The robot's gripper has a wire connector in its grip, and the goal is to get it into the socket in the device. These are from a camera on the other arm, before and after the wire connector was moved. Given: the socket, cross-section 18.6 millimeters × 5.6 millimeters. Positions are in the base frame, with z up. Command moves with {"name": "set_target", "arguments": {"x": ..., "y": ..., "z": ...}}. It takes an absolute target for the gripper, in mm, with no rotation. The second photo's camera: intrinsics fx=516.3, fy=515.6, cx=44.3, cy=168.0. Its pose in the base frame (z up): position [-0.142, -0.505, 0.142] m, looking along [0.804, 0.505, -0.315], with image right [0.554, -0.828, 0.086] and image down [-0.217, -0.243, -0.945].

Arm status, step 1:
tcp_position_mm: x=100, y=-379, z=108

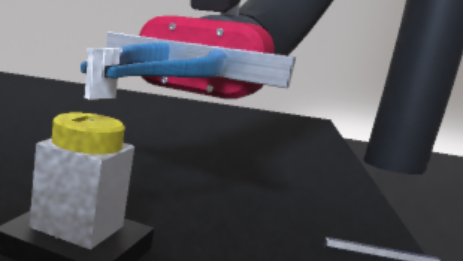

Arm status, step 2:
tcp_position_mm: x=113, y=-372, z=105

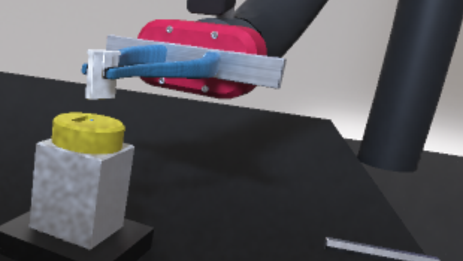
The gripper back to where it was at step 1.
{"name": "set_target", "arguments": {"x": 100, "y": -379, "z": 108}}

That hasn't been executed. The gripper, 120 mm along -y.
{"name": "set_target", "arguments": {"x": 113, "y": -492, "z": 105}}
